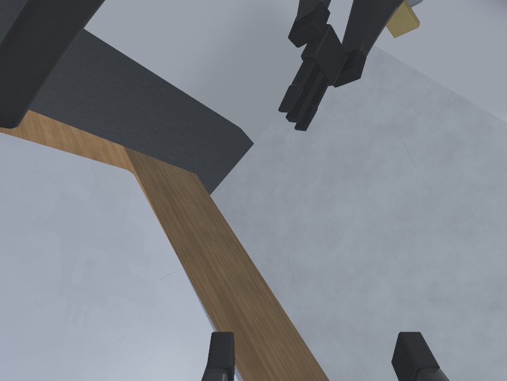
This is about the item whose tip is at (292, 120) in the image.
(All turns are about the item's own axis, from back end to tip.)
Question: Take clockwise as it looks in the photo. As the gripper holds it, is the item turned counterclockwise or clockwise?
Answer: Clockwise

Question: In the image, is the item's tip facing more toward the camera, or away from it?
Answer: Toward

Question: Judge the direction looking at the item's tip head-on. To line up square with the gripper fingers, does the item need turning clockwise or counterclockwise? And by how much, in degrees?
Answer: Counterclockwise, 13.4°
